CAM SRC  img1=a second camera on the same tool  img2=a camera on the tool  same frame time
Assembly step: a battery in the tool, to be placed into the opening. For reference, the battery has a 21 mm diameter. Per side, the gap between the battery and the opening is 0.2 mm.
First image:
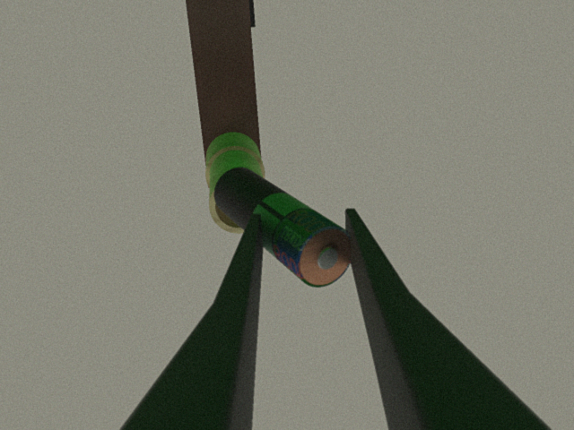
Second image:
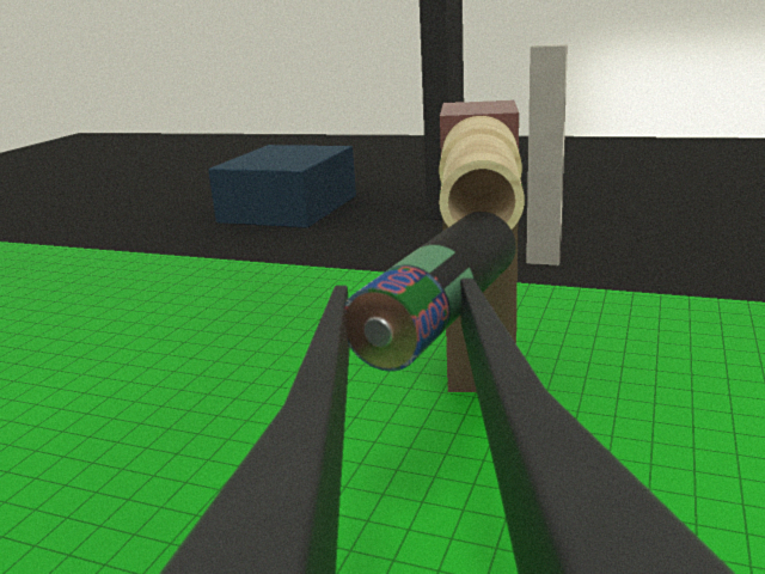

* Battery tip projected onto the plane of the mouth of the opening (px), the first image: (236, 183)
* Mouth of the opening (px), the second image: (481, 201)
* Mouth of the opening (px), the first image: (239, 205)
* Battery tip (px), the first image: (237, 191)
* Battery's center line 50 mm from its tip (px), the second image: (416, 300)
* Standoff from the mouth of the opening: 0.010 m
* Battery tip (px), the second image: (483, 243)
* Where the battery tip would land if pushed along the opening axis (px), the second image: (483, 233)

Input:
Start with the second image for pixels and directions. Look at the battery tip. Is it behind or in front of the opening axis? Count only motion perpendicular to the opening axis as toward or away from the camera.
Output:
Behind

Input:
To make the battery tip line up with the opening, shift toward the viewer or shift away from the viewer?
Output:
Toward
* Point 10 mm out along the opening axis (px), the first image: (240, 214)

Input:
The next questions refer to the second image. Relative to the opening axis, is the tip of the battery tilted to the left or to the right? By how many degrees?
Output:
Right, 21°
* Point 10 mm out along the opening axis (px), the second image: (481, 210)
